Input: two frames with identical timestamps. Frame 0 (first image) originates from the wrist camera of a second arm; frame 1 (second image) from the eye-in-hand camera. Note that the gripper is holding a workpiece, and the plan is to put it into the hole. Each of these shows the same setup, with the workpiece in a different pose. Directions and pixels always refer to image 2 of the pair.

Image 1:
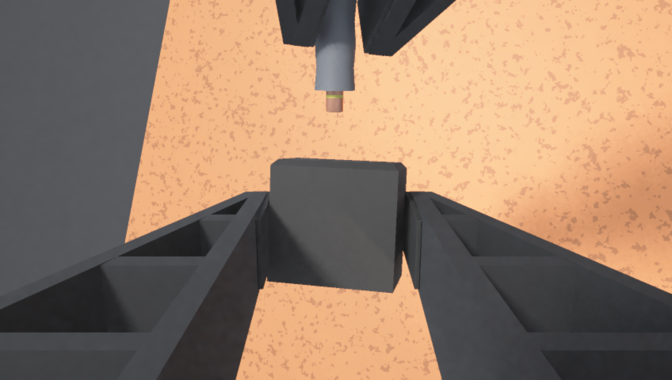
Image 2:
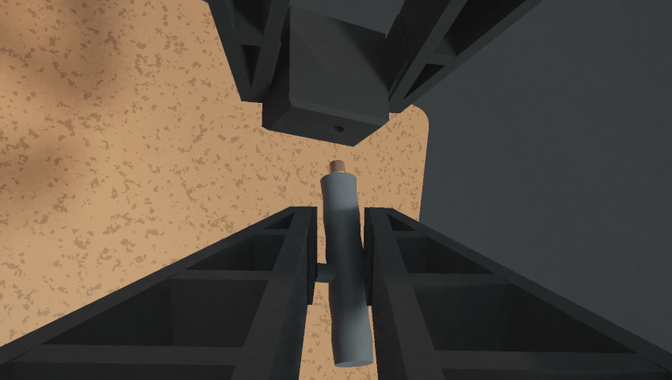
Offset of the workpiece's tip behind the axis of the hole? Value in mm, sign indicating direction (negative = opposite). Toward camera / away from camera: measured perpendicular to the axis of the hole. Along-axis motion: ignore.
-3.5
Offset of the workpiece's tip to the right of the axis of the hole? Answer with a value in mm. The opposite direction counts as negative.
0.1
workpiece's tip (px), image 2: (336, 163)

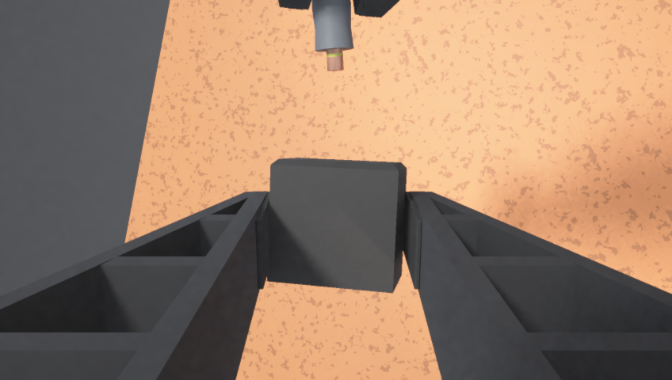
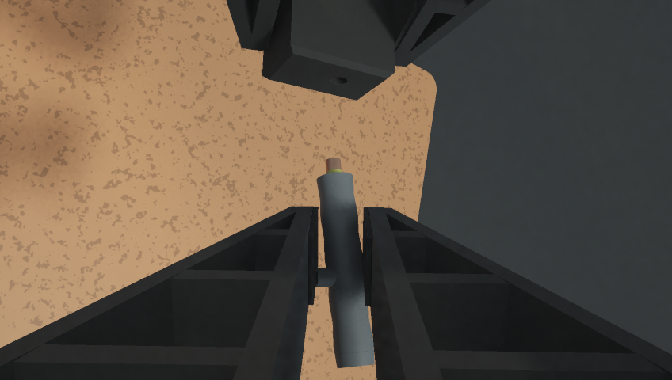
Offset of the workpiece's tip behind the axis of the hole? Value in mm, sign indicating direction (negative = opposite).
1.5
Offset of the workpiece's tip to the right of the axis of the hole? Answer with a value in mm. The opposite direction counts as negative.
-1.1
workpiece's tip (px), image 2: (332, 160)

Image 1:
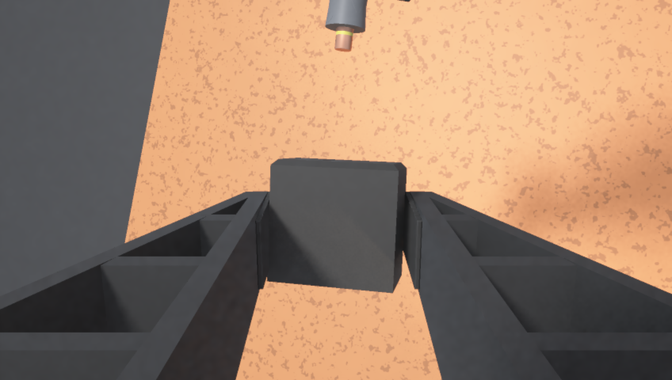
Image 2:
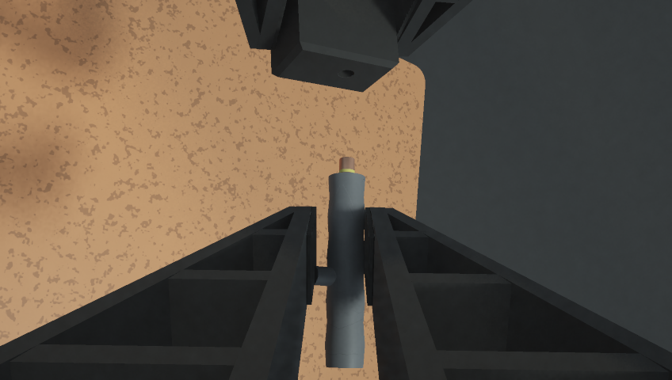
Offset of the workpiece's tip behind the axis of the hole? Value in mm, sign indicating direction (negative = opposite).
-3.3
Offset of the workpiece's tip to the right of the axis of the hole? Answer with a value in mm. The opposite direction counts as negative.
-1.1
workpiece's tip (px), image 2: (347, 159)

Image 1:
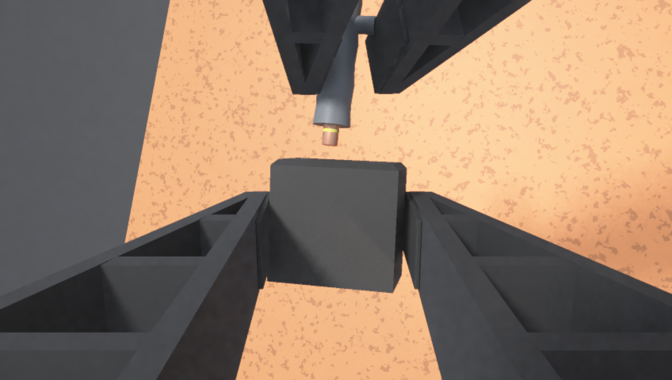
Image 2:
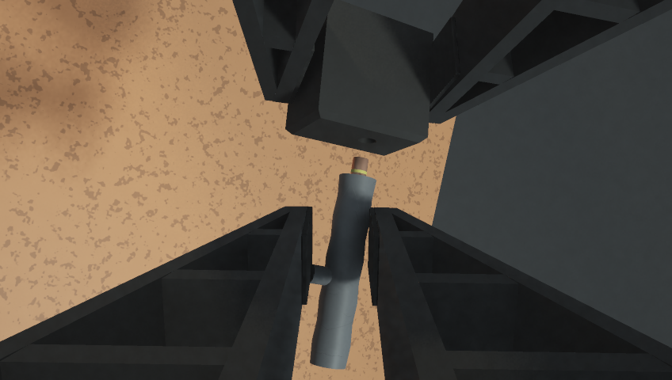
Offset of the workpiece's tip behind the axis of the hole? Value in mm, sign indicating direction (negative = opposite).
3.8
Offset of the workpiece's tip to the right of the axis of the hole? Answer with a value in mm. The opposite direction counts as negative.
-1.1
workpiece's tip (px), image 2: (361, 158)

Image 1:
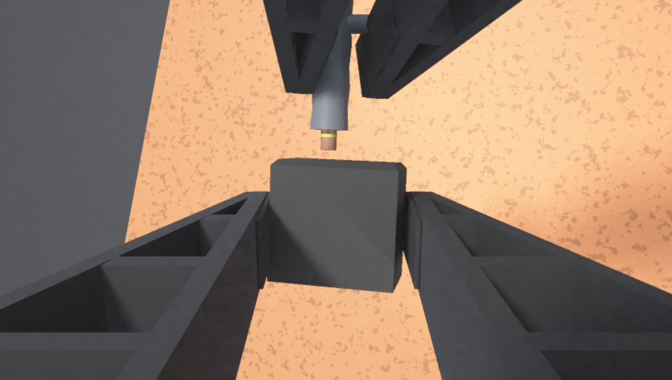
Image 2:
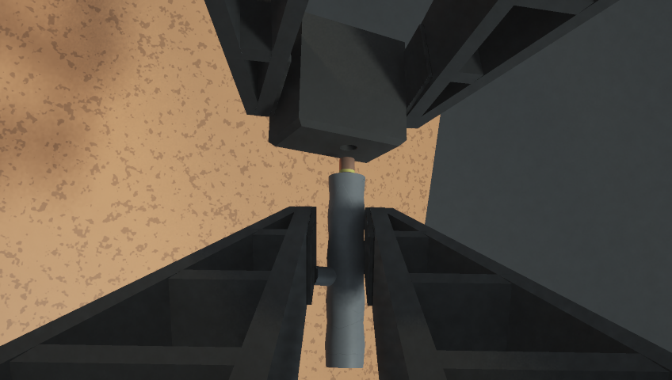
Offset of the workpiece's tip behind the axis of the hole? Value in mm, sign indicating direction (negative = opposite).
2.0
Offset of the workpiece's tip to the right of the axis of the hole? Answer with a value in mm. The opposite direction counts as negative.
-0.3
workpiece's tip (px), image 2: (347, 159)
